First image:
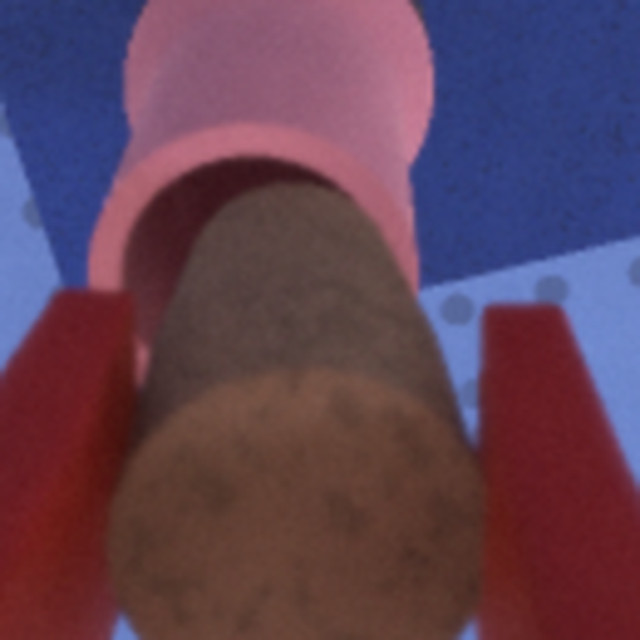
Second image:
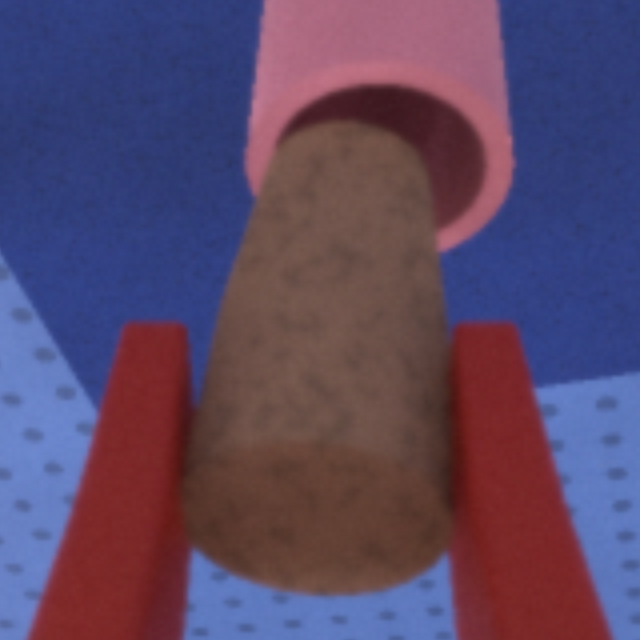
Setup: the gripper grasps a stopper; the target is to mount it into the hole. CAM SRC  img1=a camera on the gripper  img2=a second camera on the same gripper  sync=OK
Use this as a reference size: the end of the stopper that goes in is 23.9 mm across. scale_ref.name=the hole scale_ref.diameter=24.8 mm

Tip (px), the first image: [292, 281]
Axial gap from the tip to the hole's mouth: 1.9 mm
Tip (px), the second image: [347, 184]

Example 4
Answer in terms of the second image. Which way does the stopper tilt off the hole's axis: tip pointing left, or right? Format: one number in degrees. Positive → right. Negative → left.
3
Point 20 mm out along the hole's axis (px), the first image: [240, 381]
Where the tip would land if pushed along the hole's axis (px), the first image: [292, 272]
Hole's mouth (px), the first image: [253, 281]
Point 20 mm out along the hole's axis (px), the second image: [378, 294]

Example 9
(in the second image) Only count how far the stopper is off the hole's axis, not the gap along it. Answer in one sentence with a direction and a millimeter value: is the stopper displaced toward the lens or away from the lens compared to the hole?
It is displaced 0.9 mm away from the lens.

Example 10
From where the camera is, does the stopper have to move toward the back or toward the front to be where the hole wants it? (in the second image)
front
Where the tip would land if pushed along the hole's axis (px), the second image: [347, 173]

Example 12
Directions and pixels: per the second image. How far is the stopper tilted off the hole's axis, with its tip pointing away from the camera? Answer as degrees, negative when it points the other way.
-1
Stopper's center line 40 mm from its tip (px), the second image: [318, 476]
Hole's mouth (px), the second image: [379, 168]

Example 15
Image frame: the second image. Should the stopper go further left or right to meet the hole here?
right
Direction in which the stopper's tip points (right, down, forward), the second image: [0.08, -0.69, 0.72]

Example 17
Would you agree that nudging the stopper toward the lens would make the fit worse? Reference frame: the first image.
Yes

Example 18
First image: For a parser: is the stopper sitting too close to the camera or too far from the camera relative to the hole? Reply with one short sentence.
It is too close to the camera.

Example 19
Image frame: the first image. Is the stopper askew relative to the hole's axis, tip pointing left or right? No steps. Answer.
Left

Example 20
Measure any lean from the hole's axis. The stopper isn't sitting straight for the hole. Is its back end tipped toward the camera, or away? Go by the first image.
Toward

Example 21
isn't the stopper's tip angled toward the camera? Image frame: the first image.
no
